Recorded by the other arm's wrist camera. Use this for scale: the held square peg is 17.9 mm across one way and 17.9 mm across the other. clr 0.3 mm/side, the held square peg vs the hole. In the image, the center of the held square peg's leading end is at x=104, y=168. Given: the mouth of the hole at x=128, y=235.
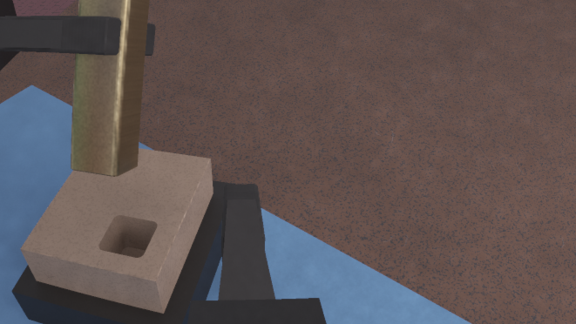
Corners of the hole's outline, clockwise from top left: x=115, y=214, x=159, y=222, x=141, y=259, x=96, y=249
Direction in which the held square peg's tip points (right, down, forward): [-0.09, 0.95, 0.29]
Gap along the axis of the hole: 33.2 mm
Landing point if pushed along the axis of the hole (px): x=122, y=234
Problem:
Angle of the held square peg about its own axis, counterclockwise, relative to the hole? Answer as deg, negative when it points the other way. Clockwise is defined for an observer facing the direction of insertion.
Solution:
0
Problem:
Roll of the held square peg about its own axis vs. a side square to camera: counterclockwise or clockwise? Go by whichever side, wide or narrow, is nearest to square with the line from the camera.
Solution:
Clockwise
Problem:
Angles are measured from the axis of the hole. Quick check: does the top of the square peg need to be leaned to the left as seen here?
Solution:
Yes.
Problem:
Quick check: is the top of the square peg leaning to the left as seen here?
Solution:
No.
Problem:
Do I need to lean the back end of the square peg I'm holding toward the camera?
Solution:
Yes.
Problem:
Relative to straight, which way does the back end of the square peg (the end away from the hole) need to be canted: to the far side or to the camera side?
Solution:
Camera side
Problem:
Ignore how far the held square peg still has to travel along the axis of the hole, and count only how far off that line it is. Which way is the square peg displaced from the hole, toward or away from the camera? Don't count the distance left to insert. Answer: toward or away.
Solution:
away
